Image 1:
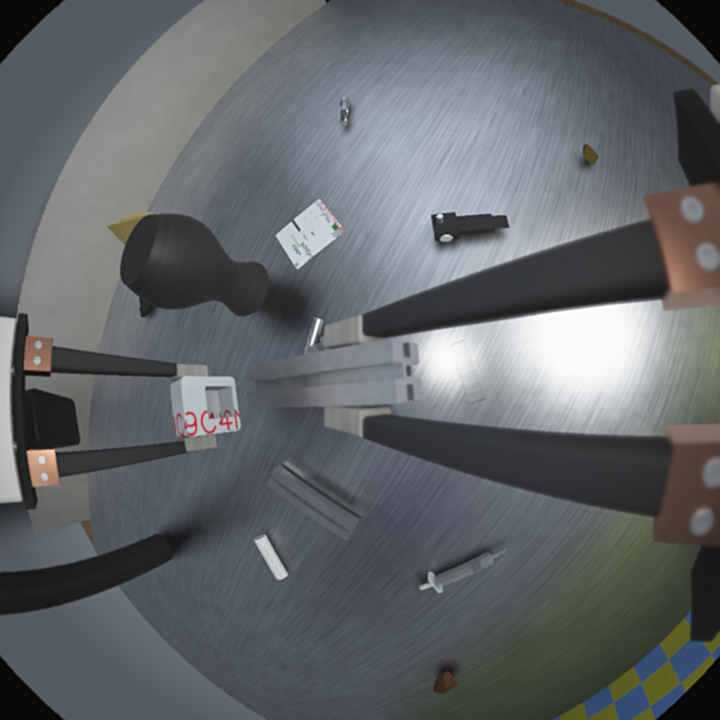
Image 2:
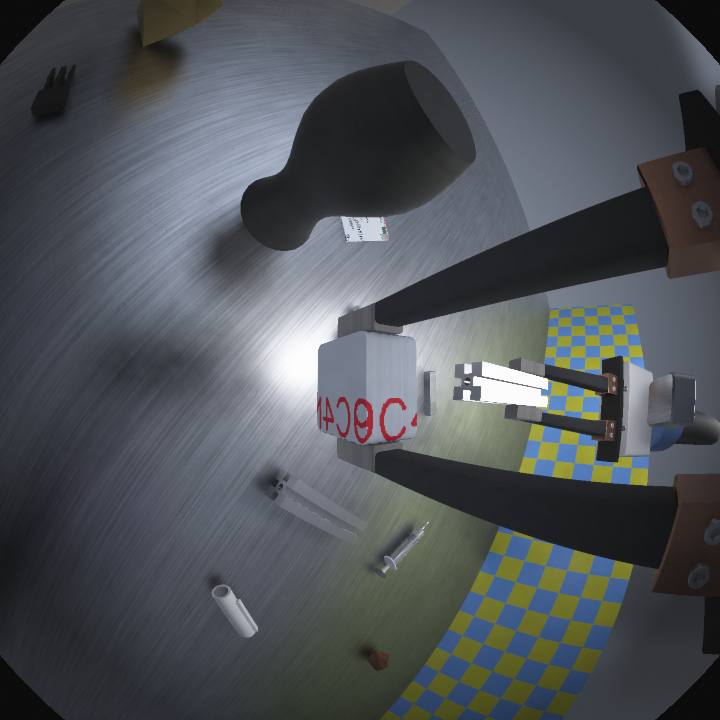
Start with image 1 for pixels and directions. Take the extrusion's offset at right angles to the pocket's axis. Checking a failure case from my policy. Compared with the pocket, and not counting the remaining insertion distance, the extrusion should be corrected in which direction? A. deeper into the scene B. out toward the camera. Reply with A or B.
A

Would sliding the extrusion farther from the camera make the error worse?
No

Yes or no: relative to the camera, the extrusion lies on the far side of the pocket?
No

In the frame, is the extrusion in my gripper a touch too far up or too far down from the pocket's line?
up

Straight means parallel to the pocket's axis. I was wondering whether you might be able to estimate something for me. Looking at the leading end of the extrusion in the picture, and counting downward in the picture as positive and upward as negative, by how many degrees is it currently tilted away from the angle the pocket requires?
-6°

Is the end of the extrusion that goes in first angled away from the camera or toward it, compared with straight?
away
